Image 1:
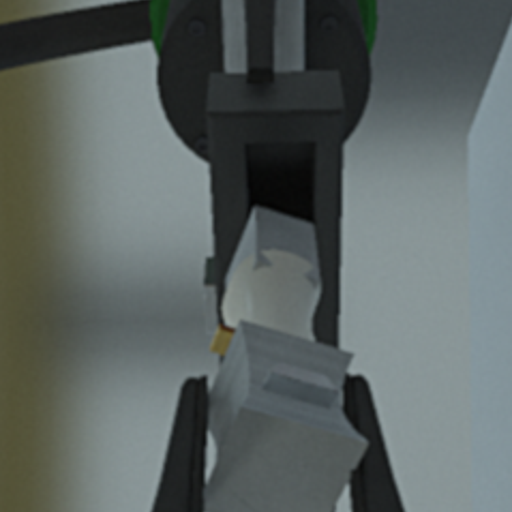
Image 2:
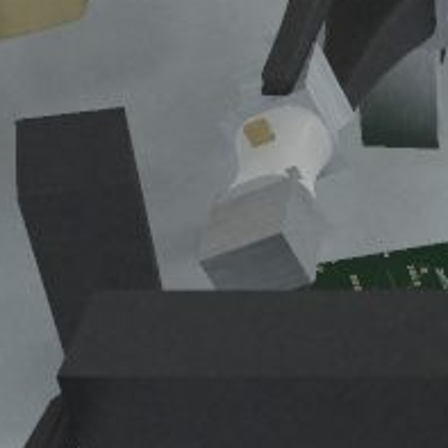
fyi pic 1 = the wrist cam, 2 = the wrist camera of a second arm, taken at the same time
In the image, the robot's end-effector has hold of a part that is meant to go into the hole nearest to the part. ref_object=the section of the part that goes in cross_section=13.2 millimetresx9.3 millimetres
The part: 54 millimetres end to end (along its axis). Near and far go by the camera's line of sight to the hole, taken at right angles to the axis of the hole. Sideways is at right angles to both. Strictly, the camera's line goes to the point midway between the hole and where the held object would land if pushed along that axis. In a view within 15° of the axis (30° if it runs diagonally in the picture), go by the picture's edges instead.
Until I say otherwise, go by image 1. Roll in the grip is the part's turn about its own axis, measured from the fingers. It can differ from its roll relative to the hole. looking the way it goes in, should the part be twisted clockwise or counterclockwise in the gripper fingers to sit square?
counterclockwise
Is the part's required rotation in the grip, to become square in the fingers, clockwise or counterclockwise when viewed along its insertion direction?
Counterclockwise
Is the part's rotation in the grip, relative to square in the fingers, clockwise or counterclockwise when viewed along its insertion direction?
Clockwise
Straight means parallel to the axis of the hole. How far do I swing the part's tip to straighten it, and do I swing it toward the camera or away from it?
2°, toward the camera
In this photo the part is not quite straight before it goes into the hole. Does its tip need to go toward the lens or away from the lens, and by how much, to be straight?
Toward the lens, 2°
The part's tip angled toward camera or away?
away
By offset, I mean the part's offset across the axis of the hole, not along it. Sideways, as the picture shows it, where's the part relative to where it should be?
Too far left
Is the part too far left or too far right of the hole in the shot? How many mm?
Left, 2 mm
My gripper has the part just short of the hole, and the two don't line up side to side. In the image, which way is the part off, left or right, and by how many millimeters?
Left, 2 mm
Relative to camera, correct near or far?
Near
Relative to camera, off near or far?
Far
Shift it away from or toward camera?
Toward
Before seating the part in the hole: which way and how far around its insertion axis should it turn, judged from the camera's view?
counterclockwise 21°
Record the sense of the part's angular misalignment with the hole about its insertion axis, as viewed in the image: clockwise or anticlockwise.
clockwise
